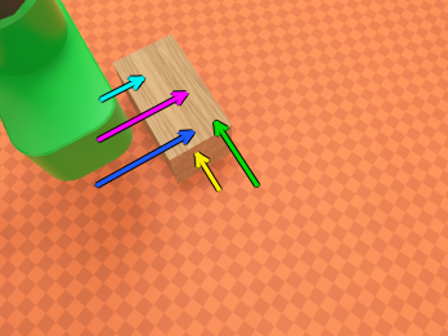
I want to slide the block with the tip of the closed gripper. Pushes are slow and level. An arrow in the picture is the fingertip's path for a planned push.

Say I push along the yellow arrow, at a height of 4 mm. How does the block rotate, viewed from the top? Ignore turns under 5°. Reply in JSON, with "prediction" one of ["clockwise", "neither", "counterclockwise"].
{"prediction": "neither"}
